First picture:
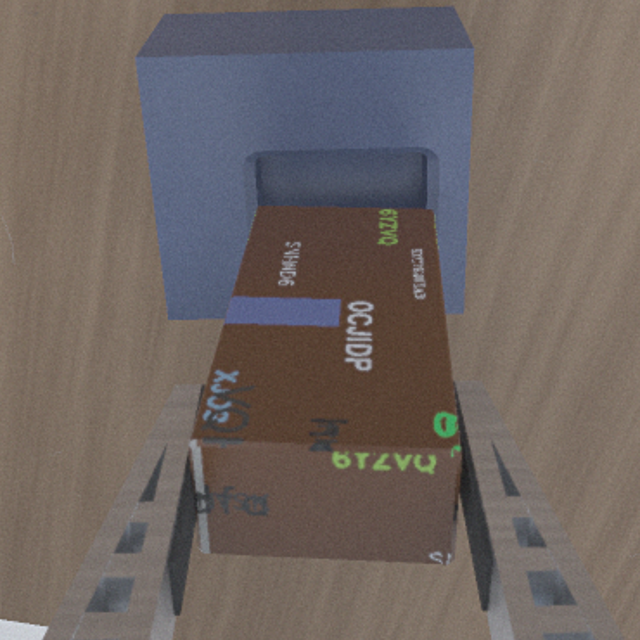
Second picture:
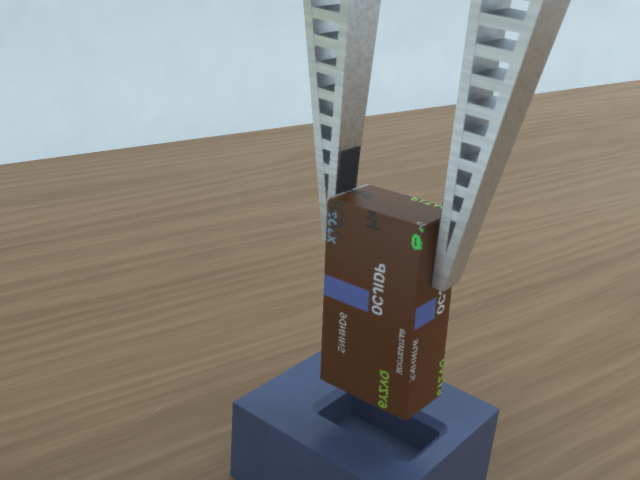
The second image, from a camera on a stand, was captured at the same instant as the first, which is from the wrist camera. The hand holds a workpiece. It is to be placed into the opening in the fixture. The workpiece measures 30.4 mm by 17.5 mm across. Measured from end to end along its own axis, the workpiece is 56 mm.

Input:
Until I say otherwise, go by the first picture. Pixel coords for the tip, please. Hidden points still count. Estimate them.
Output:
(345, 249)
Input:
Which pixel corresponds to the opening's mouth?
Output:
(342, 205)
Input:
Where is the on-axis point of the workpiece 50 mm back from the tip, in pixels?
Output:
(327, 469)
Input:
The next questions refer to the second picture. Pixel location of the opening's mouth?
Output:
(379, 417)
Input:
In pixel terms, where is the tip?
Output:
(379, 387)
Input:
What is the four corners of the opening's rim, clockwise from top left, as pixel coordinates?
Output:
(316, 407), (355, 381), (443, 427), (406, 458)
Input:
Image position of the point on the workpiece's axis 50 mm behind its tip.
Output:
(391, 223)
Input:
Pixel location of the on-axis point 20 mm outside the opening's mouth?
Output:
(386, 359)
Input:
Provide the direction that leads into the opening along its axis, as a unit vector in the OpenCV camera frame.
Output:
[-0.07, 0.91, 0.41]
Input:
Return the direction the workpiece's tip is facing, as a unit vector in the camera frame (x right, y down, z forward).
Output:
[-0.03, 0.93, 0.37]
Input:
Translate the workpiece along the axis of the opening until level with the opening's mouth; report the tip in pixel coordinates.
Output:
(375, 421)
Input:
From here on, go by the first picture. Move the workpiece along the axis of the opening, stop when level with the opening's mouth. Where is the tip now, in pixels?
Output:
(344, 216)
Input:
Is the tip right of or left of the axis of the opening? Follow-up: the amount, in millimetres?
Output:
right, 0.4 mm
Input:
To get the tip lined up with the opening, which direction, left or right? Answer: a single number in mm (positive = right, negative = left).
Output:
-0.4
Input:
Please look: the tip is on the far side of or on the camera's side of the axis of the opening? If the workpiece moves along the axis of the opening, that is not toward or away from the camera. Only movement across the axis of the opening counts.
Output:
far side
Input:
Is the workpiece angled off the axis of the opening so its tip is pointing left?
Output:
no
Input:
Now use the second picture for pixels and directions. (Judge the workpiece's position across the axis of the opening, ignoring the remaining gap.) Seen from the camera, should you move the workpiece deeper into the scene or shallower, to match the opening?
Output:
Deeper
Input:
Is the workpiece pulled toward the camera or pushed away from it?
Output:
pulled
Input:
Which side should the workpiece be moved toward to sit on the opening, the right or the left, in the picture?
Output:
right
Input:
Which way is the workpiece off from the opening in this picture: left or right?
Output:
left
